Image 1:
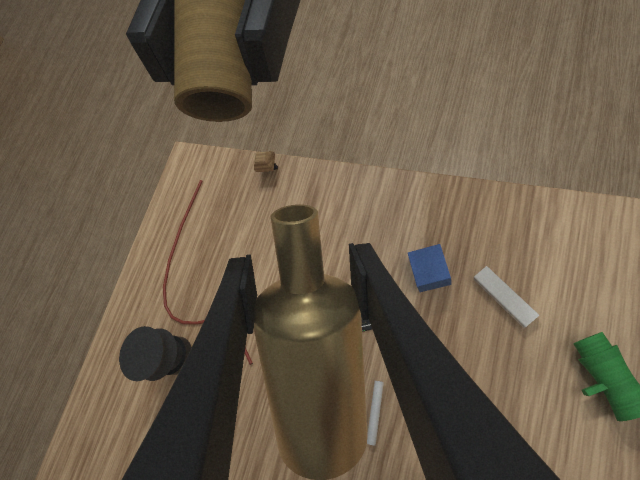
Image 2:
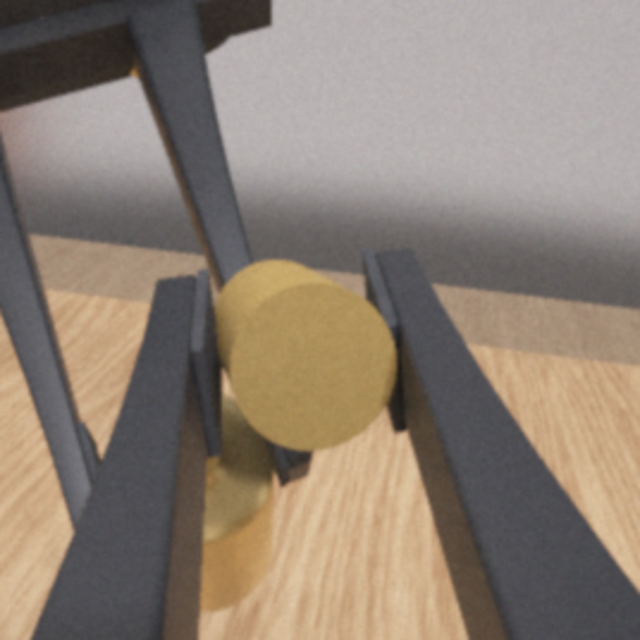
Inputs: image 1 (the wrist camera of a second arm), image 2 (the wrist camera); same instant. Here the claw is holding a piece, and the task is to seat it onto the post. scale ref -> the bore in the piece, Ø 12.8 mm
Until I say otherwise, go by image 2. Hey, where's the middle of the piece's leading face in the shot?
(275, 323)
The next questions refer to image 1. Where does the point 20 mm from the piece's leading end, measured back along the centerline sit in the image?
(213, 20)
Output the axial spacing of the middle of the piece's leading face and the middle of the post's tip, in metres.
0.0250 m
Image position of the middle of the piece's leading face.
(214, 106)
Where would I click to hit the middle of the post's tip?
(294, 213)
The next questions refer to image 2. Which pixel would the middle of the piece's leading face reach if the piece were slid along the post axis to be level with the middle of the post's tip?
(275, 398)
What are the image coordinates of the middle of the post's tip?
(176, 410)
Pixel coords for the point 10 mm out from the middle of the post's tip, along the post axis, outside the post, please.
(170, 383)
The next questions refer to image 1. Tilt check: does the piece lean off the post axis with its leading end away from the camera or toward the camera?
Toward
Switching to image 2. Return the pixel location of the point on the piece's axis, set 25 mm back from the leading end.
(307, 359)
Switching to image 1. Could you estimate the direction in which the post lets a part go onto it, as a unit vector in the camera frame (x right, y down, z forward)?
[0.09, 0.89, 0.44]
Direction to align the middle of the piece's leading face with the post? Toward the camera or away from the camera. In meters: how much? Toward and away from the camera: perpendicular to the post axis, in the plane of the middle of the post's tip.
Toward, 0.0046 m
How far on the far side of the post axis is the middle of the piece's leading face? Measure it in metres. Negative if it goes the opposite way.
0.0046
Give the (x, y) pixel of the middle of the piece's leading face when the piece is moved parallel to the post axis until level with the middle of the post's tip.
(235, 214)
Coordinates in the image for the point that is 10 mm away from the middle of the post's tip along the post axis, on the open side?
(288, 172)
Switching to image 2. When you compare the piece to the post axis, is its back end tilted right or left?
Right
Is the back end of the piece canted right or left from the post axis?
Right
